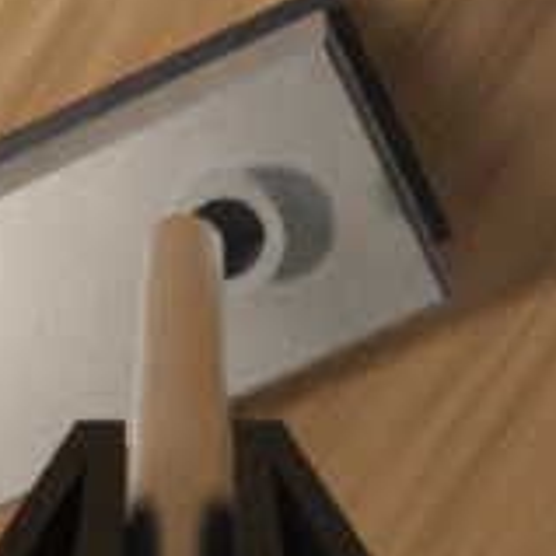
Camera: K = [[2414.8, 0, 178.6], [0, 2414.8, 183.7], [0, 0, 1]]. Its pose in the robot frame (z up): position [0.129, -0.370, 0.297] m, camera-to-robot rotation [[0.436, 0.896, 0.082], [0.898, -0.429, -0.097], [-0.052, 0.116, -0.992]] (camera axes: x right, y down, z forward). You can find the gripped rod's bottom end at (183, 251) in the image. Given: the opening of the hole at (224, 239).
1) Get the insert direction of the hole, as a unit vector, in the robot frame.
[0.00, 0.00, -1.00]

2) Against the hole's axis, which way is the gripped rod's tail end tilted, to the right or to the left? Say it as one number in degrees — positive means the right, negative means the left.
3

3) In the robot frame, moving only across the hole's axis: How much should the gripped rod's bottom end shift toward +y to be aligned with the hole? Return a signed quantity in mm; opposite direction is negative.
1

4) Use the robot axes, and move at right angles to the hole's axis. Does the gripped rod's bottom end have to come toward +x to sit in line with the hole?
Yes

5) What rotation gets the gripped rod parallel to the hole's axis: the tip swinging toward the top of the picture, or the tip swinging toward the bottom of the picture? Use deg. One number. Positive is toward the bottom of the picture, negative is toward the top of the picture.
10

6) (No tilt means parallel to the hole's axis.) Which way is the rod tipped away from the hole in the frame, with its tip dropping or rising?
rising

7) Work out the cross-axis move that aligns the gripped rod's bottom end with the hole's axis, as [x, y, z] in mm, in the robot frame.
[3.7, 0.9, 0.0]

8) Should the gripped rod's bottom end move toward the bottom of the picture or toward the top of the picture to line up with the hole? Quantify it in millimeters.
3 mm down

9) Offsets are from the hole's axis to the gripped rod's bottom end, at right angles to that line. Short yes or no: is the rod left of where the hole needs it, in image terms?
Yes

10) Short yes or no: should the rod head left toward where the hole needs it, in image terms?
No
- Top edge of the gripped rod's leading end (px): (183, 213)
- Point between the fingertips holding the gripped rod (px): (179, 478)
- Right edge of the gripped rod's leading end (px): (223, 250)
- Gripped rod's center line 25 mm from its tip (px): (182, 361)
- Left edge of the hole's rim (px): (184, 238)
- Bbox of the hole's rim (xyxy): [184, 198, 265, 279]
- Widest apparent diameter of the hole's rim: 81 px
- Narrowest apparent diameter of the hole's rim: 80 px
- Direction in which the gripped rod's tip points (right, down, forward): [0.01, -0.29, 0.96]
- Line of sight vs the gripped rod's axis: 18 degrees

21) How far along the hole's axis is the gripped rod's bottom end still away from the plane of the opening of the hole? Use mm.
Hard to tell from nearly end-on: roughly 23 to 46 mm. A side view would help.
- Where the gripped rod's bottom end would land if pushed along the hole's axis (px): (199, 207)
